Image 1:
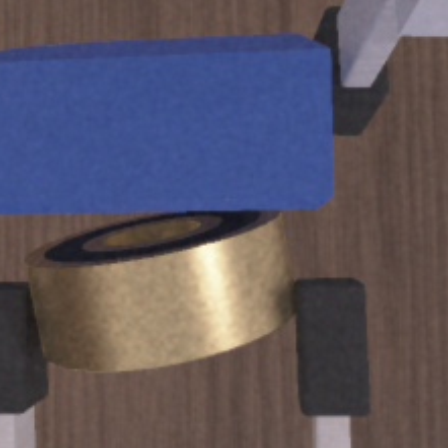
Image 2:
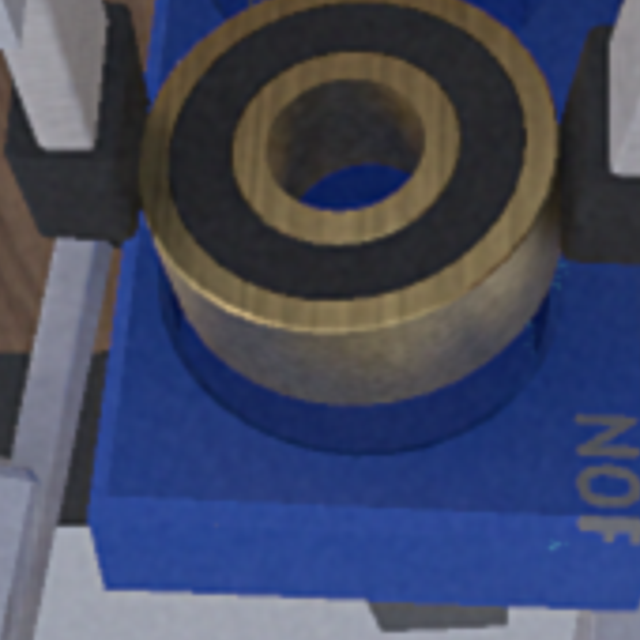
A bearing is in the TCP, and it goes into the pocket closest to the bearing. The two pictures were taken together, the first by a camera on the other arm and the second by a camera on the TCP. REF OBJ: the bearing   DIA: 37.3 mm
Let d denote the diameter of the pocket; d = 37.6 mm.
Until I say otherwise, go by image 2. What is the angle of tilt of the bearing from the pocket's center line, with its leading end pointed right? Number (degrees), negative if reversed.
+9
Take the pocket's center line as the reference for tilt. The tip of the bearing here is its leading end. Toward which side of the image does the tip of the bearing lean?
Right
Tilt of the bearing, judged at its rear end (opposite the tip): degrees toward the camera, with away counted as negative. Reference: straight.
3°
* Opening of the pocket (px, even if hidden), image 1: (149, 176)
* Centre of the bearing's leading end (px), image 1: (152, 232)
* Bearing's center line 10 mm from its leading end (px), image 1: (165, 300)
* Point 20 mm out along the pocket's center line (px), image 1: (155, 311)
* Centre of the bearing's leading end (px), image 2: (364, 226)
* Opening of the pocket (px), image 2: (361, 273)
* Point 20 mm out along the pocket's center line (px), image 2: (368, 152)
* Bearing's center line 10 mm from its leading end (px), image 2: (350, 168)
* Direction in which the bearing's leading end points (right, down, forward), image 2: [0.11, 0.51, 0.86]
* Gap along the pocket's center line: 8.3 mm
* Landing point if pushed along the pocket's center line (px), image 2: (361, 274)
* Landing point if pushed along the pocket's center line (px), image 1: (149, 176)
